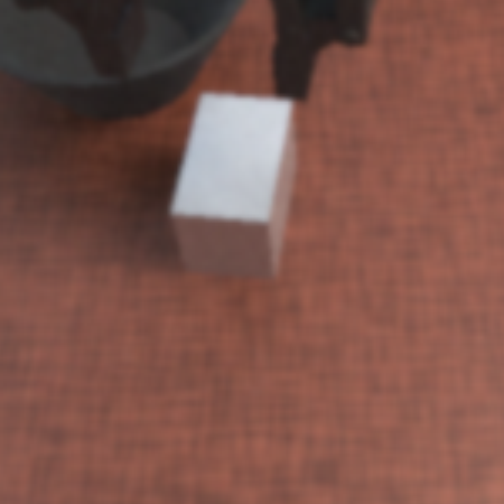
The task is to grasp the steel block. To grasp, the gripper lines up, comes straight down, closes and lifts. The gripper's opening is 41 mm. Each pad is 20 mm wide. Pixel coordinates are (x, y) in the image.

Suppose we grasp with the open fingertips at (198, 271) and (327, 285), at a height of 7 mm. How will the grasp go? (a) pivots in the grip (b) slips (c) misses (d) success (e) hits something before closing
e
